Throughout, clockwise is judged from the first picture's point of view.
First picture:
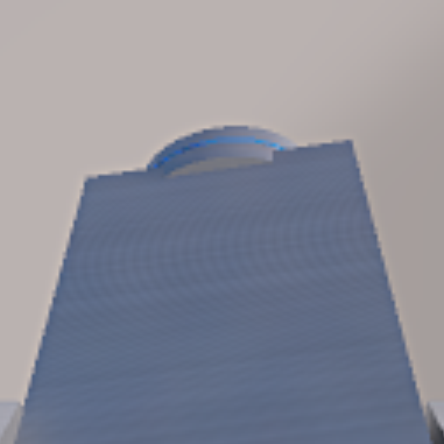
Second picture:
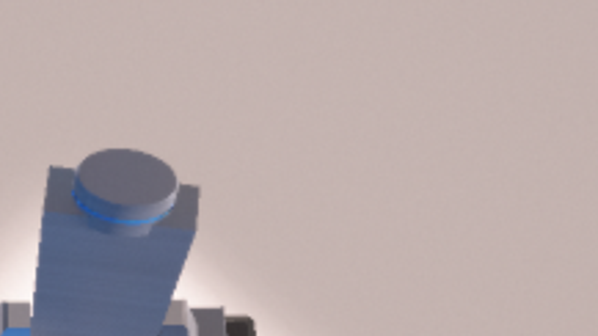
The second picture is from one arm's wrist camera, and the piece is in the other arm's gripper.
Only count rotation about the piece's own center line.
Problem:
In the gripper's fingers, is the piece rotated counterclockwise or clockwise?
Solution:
counterclockwise
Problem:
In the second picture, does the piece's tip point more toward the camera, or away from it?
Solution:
toward
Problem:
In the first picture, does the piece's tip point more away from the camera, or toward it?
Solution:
away
